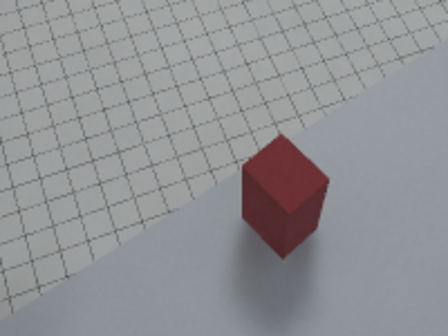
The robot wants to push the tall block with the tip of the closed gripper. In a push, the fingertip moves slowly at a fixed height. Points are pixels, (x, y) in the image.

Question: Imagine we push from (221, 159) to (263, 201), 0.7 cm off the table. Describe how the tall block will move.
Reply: It slides along with almost no turn.
